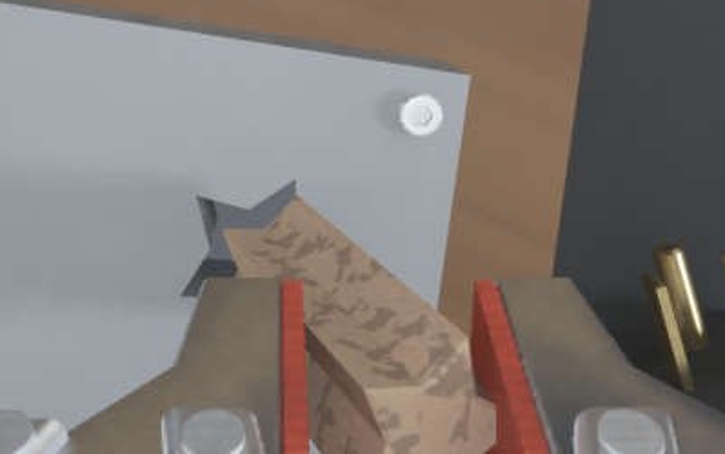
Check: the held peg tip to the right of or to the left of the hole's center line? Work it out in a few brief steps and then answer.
Tip at (274, 263), hole at (256, 256)
Gap along the axis ≈ 5.3 mm
Pushed straight in, it lands at (274, 251)
Its miss has a component of 17.9 px to the right
Scale that way ≈ 8.27 px/mm
Offset = 17.9 / 8.27 = 2.2 mm
So: Right
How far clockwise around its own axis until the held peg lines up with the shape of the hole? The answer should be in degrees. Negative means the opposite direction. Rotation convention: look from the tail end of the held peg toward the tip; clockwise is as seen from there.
9
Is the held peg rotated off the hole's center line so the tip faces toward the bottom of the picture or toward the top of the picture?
Up
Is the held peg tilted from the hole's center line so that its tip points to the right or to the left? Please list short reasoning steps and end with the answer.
Tip at (274, 263)
30 mm back along its center line: (387, 383)
If it were straight, that would be at (274, 358)
The difference has a component of 114.4 px to the right
At about 11.3 px/mm, that's 114.4 / 11.3 = 10.1 mm
Its tail end leans asin(10.1 / 30) = 20° that way, so its tip points to the left
So: Left
